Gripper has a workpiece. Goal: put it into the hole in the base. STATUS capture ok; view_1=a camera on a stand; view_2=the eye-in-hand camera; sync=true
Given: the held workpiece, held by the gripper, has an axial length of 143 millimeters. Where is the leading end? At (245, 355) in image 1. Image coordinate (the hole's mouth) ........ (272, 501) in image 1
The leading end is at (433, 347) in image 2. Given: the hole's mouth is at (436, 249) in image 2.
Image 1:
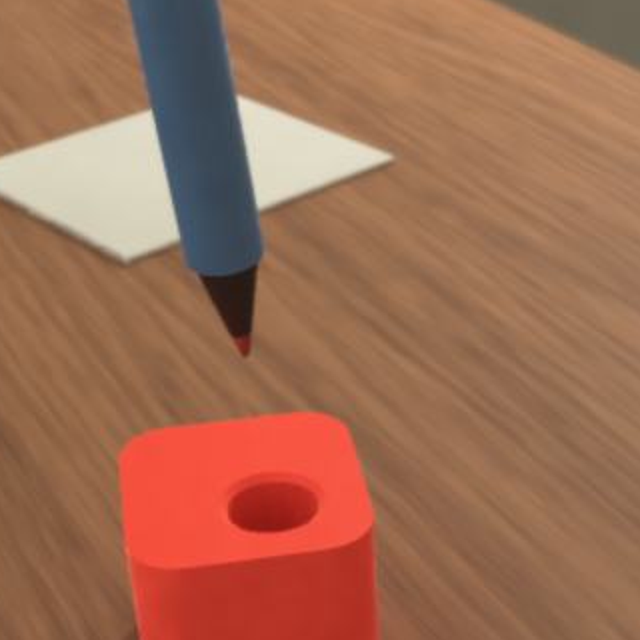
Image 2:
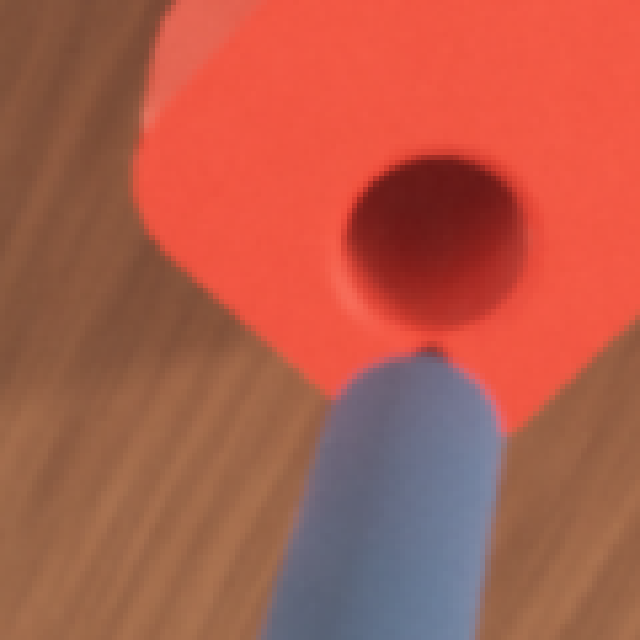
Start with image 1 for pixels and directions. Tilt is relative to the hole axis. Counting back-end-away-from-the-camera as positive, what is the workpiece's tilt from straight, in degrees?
-5 degrees

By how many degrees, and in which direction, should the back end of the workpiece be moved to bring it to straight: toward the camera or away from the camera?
5°, away from the camera

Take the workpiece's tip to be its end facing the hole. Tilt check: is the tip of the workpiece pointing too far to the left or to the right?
right

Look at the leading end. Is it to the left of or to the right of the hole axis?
left

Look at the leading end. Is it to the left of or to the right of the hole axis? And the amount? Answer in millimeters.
2.3 mm left
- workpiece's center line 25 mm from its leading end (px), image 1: (217, 218)
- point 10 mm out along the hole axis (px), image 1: (268, 452)
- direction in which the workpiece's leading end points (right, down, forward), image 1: [0.09, 0.78, 0.62]
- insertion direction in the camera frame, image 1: [0.01, 0.84, 0.55]
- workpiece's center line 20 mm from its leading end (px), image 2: (412, 444)
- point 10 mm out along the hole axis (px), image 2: (441, 288)
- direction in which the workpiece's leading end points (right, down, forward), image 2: [0.19, -0.39, 0.90]
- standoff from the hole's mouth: 28.6 mm
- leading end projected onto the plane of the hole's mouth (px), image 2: (419, 229)
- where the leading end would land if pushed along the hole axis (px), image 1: (259, 502)

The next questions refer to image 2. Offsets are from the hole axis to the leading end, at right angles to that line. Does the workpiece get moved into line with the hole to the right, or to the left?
right
